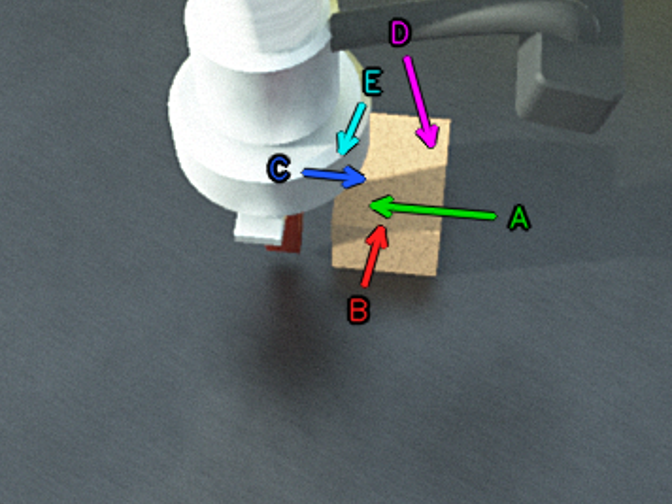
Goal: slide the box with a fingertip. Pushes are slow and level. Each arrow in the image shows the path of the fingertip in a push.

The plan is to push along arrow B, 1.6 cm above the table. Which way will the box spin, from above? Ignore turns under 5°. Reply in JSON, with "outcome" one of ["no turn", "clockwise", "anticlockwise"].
{"outcome": "no turn"}
